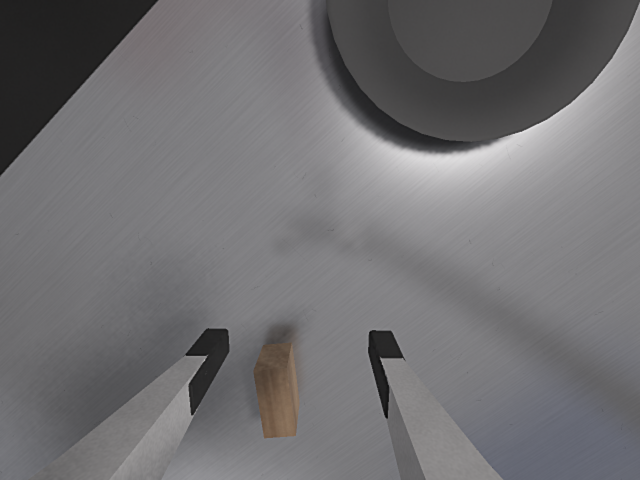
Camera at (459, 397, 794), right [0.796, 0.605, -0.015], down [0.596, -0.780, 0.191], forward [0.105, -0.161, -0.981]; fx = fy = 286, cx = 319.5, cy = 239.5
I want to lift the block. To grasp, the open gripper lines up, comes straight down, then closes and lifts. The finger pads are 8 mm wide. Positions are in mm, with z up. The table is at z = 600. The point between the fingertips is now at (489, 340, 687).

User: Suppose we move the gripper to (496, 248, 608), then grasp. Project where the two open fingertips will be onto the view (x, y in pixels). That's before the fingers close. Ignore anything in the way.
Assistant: (202, 379) and (279, 380)

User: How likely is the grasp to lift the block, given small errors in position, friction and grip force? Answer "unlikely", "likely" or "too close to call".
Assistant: unlikely
